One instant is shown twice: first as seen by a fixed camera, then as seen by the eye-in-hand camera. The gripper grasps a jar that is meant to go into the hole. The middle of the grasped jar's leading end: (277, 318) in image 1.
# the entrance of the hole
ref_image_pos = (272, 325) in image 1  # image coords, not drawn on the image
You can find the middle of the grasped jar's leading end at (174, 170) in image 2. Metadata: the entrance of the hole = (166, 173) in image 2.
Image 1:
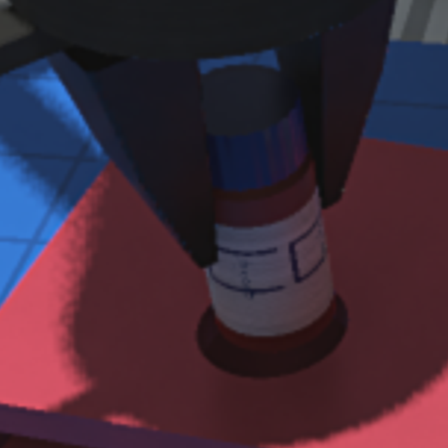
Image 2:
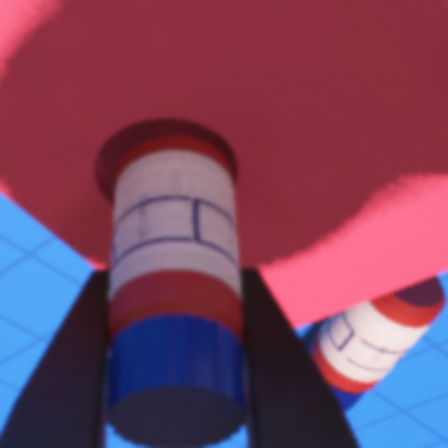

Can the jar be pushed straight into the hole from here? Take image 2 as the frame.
Yes. It's lined up and straight, so slide it straight in.

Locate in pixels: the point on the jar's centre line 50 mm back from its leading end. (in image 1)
(239, 110)

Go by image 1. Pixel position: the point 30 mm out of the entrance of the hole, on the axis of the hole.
(249, 204)

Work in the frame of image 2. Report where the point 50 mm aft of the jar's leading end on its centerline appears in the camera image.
(176, 405)

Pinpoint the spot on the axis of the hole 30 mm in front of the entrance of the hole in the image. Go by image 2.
(165, 298)

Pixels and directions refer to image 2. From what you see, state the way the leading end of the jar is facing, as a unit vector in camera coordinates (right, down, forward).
[0.00, -0.74, 0.67]

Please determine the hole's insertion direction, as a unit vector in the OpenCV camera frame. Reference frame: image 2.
[0.00, -0.73, 0.68]

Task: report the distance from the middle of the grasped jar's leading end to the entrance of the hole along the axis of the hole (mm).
0.2 mm

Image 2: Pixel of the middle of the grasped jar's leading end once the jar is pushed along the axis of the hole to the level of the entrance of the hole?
(174, 169)

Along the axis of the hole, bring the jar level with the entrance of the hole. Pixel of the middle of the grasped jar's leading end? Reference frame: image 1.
(277, 319)

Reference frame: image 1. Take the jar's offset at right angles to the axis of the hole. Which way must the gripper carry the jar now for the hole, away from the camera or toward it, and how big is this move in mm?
Toward the camera, 1.4 mm.
